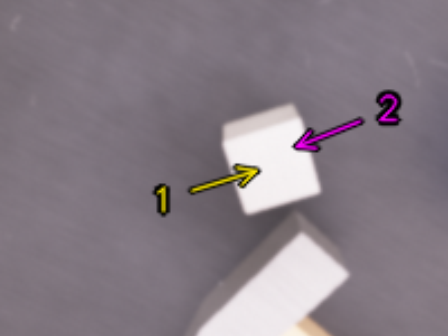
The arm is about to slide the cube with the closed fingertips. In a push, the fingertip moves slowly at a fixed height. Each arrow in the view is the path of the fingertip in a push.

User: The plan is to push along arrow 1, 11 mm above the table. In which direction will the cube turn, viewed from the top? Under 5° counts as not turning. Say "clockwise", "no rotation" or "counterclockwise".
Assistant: counterclockwise
